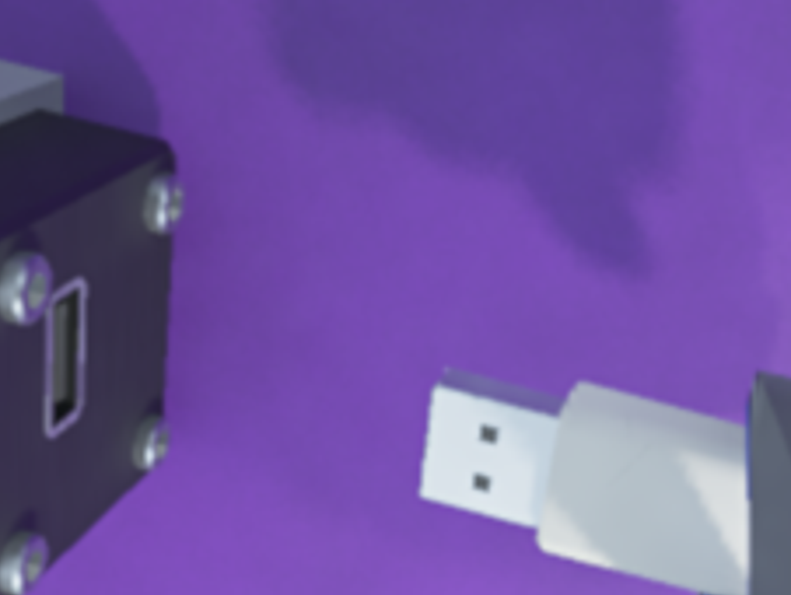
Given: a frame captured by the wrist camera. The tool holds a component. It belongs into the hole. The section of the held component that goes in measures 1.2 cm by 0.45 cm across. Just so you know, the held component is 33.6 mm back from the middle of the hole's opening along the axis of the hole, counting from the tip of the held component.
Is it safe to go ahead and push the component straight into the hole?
No. Tilt the component's rear end 3.0° farther from the camera, pivoting on its leading end. Twist it 4.4° clockwise, as seen from its rear end. Shift the component 1 mm down in the image and 1 mm closer to the camera. Then push it straight in.
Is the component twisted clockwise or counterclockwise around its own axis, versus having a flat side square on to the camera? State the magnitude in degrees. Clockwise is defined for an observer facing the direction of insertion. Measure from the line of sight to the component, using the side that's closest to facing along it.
counterclockwise, 31.3°
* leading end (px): x=433, y=431
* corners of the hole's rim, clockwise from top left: x=52, y=302, x=80, y=283, x=77, y=409, x=49, y=431
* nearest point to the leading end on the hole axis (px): x=427, y=444
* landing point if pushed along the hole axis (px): x=75, y=346
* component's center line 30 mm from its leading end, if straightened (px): x=744, y=505
